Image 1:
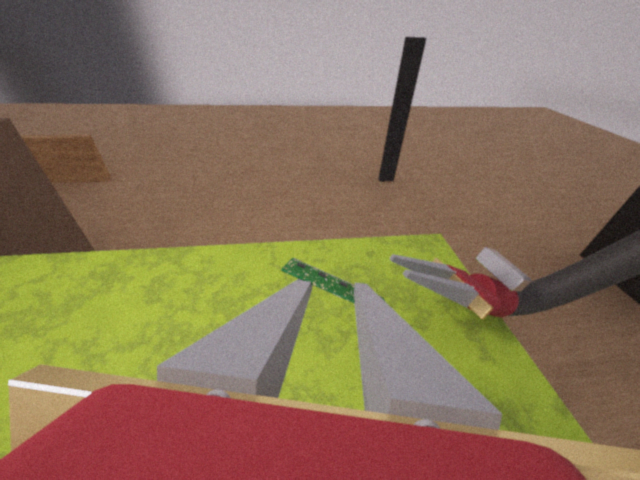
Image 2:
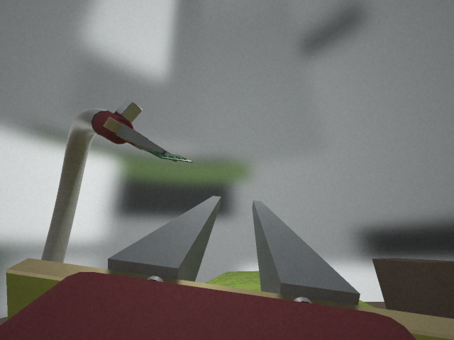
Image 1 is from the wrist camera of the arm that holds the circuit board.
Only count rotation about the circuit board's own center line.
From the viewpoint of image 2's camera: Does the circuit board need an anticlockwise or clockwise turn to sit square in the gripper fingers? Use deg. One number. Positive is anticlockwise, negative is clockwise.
-18

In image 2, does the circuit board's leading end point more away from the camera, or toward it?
toward

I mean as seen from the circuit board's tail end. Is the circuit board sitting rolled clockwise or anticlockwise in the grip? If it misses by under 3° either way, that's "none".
clockwise
